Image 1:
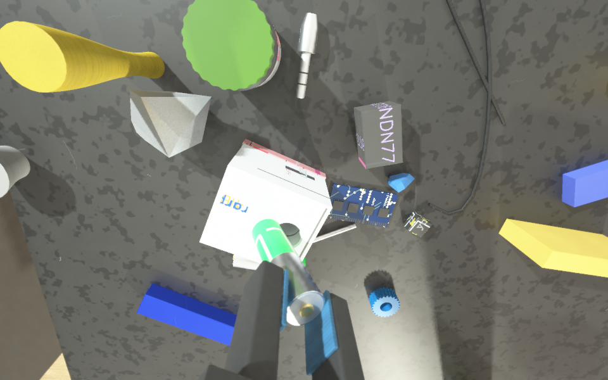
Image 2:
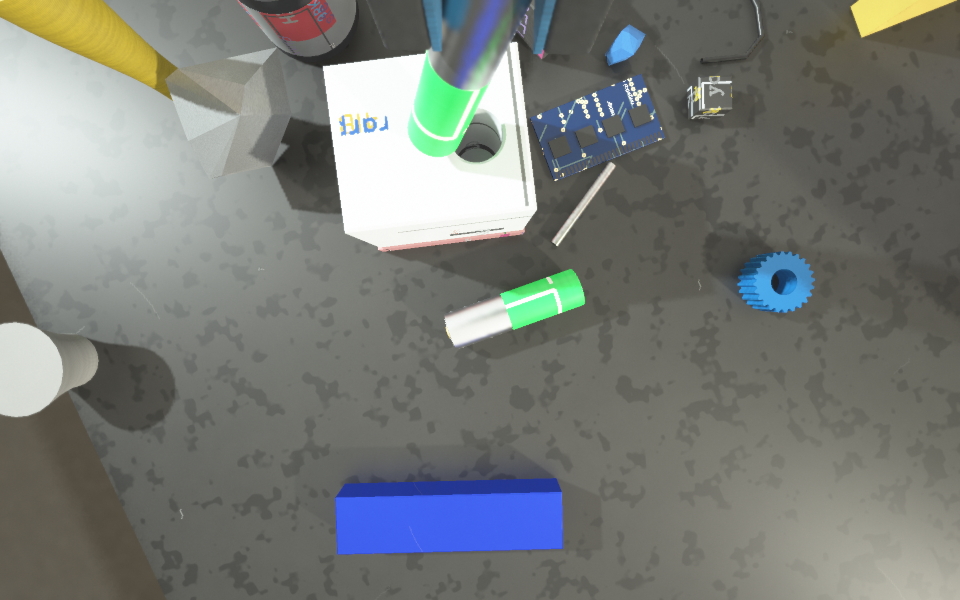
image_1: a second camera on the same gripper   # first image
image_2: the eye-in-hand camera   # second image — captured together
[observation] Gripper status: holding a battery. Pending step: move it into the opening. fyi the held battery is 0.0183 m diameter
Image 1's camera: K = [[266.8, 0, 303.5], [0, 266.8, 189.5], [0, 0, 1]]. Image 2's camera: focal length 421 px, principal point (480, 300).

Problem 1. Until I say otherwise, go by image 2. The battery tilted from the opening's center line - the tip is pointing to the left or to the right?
left

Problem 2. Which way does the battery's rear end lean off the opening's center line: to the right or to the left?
right

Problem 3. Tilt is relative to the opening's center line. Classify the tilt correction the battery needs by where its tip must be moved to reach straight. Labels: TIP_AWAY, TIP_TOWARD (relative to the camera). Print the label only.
TIP_AWAY

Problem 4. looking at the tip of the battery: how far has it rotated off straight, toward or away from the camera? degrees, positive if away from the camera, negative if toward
-8°

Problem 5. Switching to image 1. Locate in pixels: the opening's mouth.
(286, 236)

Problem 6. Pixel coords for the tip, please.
(266, 231)

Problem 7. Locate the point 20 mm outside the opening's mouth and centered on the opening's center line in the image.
(285, 255)

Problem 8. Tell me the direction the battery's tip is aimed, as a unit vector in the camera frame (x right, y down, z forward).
[-0.38, -0.37, 0.85]

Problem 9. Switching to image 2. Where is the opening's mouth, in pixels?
(476, 134)

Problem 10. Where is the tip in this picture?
(434, 132)

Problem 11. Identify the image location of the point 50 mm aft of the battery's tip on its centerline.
(478, 15)

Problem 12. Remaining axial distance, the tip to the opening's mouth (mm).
4 mm

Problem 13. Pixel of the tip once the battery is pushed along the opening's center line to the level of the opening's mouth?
(435, 137)

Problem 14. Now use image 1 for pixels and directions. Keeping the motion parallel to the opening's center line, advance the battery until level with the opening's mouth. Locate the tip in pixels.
(266, 227)

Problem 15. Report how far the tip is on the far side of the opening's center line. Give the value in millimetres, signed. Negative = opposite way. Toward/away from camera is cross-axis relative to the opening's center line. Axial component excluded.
-5

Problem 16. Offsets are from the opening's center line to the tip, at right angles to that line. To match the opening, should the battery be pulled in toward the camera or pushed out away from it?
Pushed out
